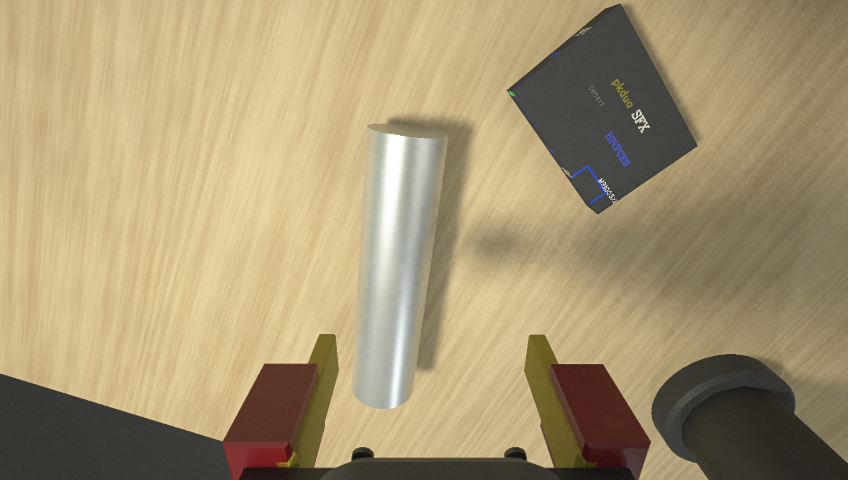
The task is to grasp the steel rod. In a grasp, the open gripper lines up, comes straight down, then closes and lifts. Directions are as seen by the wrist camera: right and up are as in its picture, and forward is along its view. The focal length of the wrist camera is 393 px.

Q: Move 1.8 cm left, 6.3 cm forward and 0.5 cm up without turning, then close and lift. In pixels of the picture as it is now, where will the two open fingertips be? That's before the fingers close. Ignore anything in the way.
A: (330, 308) and (460, 308)

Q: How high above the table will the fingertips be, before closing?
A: 4.6 cm

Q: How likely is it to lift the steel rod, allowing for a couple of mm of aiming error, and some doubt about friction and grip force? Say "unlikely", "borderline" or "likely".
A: unlikely

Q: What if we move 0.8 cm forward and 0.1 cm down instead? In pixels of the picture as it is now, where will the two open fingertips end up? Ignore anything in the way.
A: (342, 348) and (520, 348)

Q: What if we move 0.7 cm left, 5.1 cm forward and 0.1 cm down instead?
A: (347, 323) and (485, 323)
